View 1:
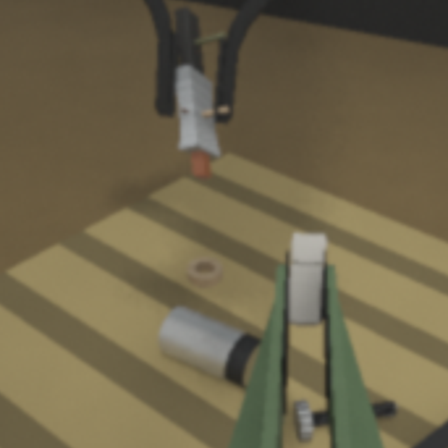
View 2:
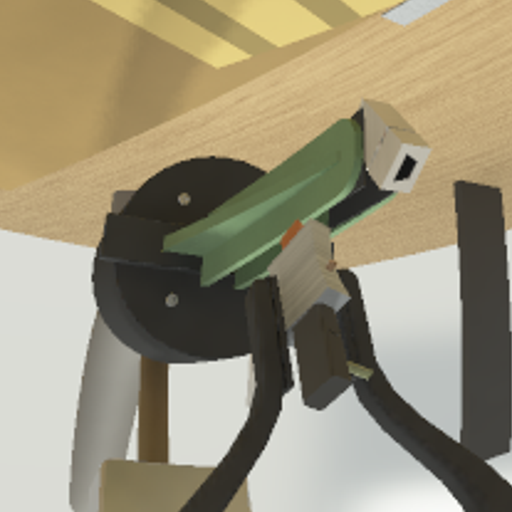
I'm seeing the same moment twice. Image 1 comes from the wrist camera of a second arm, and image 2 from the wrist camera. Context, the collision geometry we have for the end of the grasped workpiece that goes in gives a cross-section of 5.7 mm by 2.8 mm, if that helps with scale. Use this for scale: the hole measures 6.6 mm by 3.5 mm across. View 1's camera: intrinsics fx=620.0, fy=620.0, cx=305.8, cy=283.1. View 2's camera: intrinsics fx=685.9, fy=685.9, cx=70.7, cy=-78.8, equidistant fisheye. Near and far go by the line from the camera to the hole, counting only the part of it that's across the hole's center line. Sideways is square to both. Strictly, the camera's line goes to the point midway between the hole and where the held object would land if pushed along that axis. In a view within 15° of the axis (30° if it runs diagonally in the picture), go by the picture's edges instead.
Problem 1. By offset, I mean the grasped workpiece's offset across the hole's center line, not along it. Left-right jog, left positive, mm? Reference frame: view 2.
-26.0 mm
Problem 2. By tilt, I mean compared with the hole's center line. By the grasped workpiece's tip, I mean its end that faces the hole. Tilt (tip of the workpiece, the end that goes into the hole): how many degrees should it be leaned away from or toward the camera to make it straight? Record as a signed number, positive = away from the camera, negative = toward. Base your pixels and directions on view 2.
-8°
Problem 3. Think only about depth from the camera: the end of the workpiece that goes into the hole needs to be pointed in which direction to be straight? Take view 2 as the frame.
Toward the camera
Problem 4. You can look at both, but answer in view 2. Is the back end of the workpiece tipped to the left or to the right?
left
